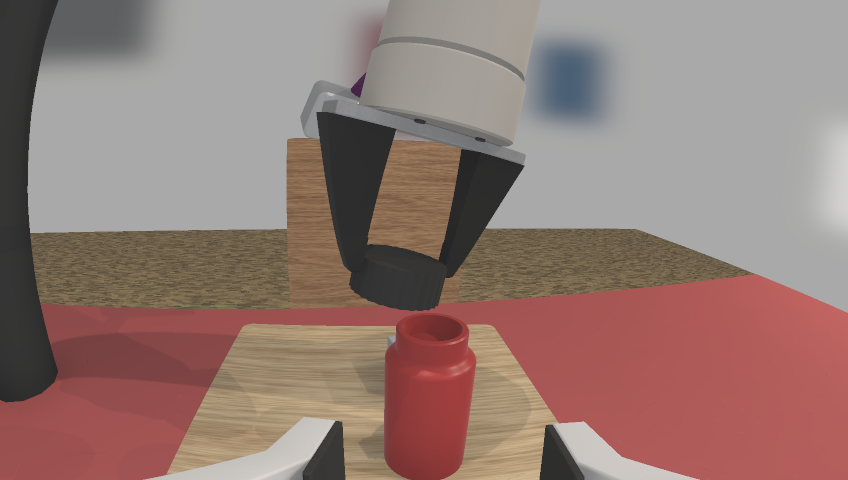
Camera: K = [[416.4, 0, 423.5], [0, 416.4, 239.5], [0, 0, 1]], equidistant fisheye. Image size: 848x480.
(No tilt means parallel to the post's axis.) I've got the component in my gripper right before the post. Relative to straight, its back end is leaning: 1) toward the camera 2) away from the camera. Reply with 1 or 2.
2
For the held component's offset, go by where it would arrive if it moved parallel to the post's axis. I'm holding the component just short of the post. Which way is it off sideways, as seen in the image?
Left.
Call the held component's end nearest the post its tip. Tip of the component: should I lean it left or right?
Right.
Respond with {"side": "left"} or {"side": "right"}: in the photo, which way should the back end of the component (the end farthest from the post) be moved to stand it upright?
{"side": "left"}
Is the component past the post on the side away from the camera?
No
